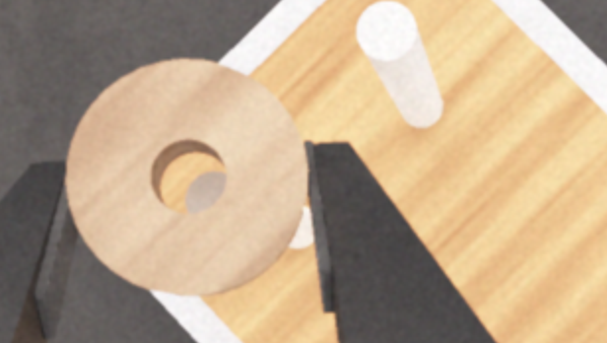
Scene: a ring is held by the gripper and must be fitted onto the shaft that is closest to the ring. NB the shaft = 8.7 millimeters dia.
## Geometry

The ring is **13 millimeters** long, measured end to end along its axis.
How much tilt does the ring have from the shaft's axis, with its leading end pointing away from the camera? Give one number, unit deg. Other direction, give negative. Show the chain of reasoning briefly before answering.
Leading end at (196, 187)
10 mm back along its center line: (190, 178)
If it were straight, that would be at (175, 180)
The difference has a component of 13.0 px nearer to the camera
At about 7.11 px/mm, that's 13.0 / 7.11 = 1.8 mm
Its tail end leans asin(1.8 / 10) = 10° that way, so its leading end points further from the camera
So: 10

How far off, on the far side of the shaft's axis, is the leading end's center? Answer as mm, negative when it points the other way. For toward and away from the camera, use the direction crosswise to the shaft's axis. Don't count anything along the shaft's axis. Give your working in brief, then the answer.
Leading end at (196, 187), shaft at (214, 200)
Gap along the axis ≈ 3.9 mm
Pushed straight on, it lands at (203, 190)
Its miss has a component of 13.0 px further from the camera
Scale that way ≈ 6.53 px/mm
Offset = 13.0 / 6.53 = 2.0 mm
So: 2.0

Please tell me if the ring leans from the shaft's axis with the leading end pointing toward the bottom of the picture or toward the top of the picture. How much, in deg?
5 degrees down

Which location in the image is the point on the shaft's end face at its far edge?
(187, 190)

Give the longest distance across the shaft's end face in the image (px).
58

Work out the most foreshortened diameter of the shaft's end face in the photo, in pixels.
57

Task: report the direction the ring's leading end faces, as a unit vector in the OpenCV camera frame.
[-0.12, 0.08, 0.99]

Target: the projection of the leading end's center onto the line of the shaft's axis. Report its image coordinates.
(206, 197)
